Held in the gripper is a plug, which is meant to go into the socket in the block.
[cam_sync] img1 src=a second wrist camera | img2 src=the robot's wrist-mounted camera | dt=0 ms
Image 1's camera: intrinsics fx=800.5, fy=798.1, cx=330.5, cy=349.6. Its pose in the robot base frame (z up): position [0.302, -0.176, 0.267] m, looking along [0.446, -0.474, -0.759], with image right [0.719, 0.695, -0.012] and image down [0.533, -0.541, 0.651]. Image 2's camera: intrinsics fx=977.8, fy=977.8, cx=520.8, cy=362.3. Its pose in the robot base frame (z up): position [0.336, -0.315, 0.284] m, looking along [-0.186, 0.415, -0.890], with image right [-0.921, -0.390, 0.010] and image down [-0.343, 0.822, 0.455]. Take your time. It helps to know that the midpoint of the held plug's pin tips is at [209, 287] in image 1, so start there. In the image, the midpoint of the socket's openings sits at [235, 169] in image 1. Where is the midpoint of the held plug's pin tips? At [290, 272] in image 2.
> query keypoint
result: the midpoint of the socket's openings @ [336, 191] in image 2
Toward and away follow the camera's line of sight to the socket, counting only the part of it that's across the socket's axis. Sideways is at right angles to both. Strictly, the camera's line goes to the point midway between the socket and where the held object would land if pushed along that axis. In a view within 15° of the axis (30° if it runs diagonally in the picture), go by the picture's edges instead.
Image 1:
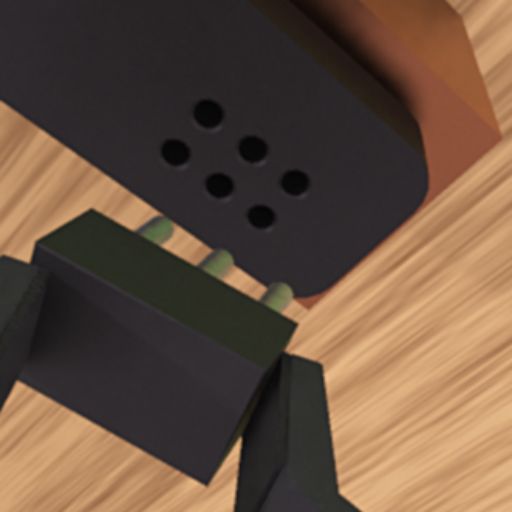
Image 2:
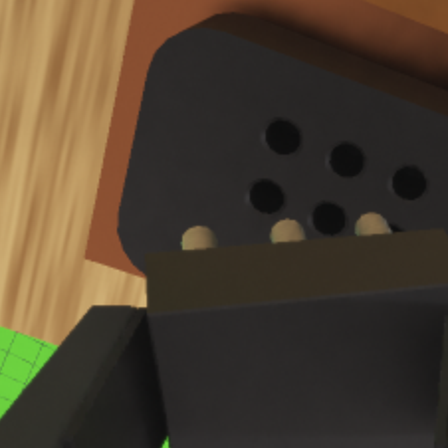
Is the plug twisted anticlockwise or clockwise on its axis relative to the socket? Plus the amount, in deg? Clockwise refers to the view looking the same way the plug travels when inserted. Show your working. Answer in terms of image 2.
Across its leading end, its midline runs from [192, 281] to [382, 263]
Matched to the socket, that would run from [194, 253] to [378, 289]
So it's rolled about 19° anticlockwise
So: Anticlockwise, 19°
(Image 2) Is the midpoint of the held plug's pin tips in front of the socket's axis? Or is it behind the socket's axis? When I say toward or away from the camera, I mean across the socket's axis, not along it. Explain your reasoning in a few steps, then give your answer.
Image 2: leading end at [290, 272], socket at [336, 191]
Image 1: leading end at [209, 287], socket at [235, 169]
Let g be the gap along the axis, d the offset away from image 2's camera, and s the offset to the right in image 2
s ≈ -0.5 mm
In image 2 it looks 13.6 mm out along the axis: 0.34 g + 0.94 d = 13.6
In image 1 it looks 21.4 mm out along the axis: 0.48 g - 0.7 d - 0.53 s = 21.4
Solving: g = 42.6 mm, d = -1.0 mm
So: In front
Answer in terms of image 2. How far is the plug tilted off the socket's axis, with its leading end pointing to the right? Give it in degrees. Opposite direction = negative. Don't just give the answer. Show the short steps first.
Leading end at [290, 272]
30 mm back along its center line: [322, 381]
If it were straight, that would be at [239, 366]
The difference has a component of 80.6 px to the right
At about 8.5 px/mm, that's 80.6 / 8.5 = 9.5 mm
Its tail end leans asin(9.5 / 30) = 18° that way, so its leading end points to the left
So: -18
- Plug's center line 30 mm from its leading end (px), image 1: [130, 366]
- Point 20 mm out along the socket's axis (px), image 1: [225, 217]
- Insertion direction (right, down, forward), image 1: [0.01, -0.65, 0.76]
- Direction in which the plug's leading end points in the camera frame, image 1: [0.26, -0.46, 0.85]
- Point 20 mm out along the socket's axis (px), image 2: [318, 227]
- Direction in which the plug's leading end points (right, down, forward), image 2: [-0.32, -0.52, 0.79]
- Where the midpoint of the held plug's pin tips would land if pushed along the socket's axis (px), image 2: [336, 186]
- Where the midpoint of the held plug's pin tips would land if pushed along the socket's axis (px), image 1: [234, 173]
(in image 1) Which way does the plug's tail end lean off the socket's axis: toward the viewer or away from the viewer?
Toward
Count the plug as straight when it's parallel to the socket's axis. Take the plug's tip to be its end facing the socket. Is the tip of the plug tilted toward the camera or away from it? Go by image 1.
away
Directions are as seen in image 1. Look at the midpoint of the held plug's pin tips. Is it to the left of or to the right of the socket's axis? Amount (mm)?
Left, 0.1 mm
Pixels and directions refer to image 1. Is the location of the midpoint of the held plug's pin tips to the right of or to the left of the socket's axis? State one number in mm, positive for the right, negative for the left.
-0.1
